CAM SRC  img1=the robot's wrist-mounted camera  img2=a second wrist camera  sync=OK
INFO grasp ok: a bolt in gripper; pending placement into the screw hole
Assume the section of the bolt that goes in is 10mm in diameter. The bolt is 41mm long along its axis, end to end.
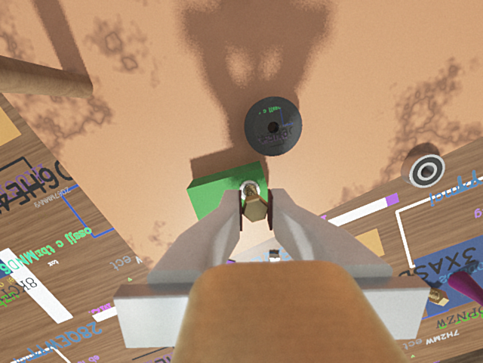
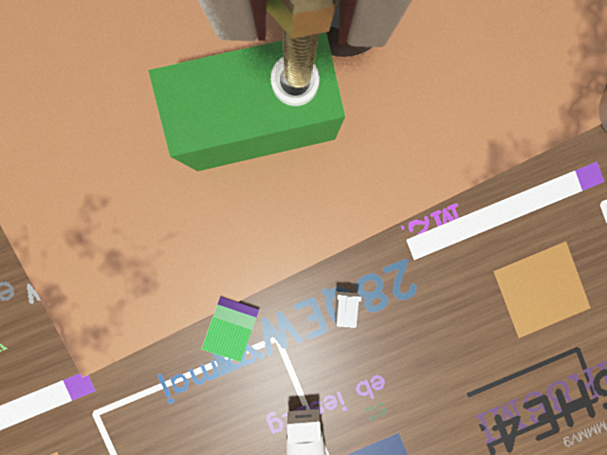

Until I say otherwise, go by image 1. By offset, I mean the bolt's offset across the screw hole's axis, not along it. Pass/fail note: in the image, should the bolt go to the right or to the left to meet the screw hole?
To the left
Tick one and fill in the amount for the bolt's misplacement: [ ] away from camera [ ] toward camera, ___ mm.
Toward camera, 1.1 mm
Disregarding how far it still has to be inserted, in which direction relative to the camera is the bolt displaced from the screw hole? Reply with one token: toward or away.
toward
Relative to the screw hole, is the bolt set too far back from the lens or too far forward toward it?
Too far forward toward the lens, 1.1 mm.
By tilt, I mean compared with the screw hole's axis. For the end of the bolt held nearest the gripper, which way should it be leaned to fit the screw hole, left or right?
left
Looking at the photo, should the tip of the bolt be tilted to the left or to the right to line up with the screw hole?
To the right.
